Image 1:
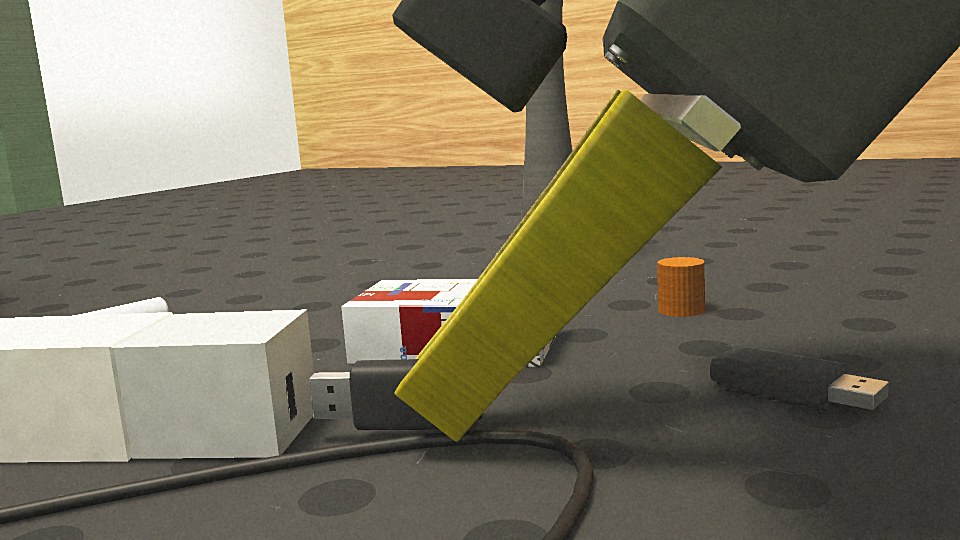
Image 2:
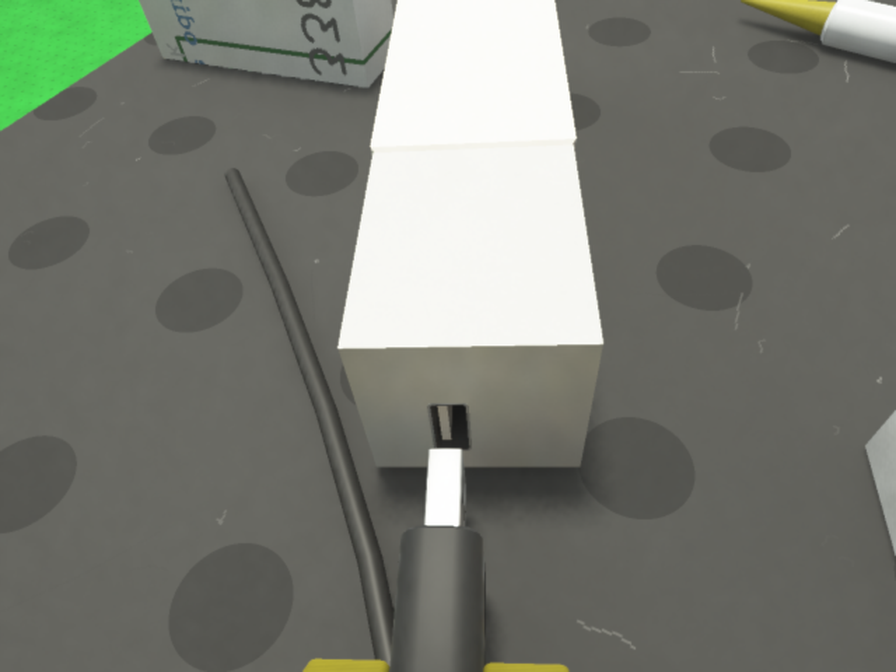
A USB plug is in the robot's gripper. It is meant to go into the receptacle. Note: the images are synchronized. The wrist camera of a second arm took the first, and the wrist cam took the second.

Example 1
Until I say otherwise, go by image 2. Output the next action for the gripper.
It's lined up and straight, so push it straight in.

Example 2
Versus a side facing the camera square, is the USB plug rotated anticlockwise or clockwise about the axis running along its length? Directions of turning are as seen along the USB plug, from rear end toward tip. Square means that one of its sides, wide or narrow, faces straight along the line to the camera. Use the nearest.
anticlockwise
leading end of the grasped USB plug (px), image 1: [313, 395]
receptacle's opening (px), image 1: [290, 396]
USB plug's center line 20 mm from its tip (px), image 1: [384, 394]
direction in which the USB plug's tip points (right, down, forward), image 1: [-0.99, 0.04, 0.13]
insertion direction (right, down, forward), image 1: [-0.99, 0.04, 0.13]
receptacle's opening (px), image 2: [450, 428]
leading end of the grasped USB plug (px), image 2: [448, 468]
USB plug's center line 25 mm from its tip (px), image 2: [441, 660]
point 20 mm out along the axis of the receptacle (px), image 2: [445, 562]
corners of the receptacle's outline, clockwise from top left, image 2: [429, 404], [465, 404], [469, 449], [436, 449]
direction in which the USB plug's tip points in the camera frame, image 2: [0.04, -0.78, 0.63]
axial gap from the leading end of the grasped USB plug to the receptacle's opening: 7 mm
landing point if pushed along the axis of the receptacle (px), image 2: [450, 428]
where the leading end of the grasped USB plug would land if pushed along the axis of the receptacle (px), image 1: [290, 396]
